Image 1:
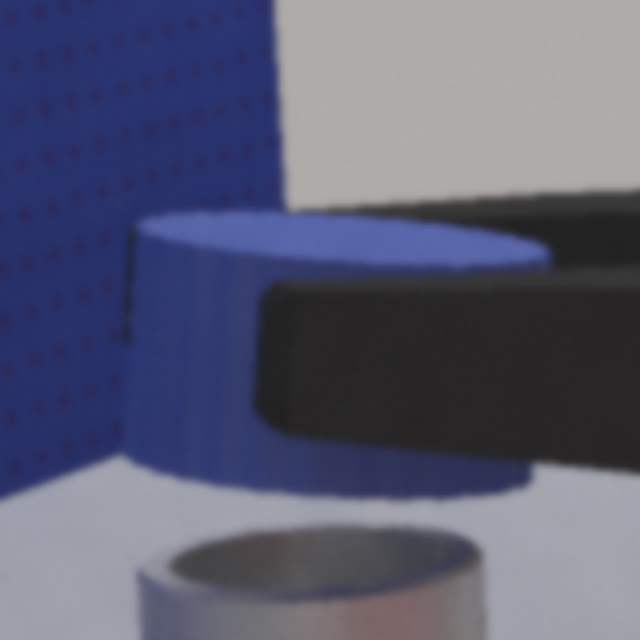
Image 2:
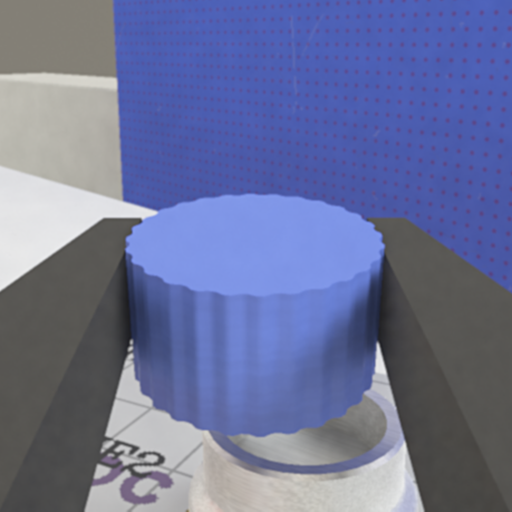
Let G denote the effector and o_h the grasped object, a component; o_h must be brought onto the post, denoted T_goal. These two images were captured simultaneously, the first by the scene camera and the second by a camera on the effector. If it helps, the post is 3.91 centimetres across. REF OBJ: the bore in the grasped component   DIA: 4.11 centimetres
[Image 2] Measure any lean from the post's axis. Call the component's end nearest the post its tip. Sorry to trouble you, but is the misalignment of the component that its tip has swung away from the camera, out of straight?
Yes

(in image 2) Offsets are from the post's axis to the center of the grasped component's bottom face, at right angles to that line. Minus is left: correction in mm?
9.4 mm

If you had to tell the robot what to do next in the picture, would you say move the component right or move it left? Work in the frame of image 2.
I'd say move it right.
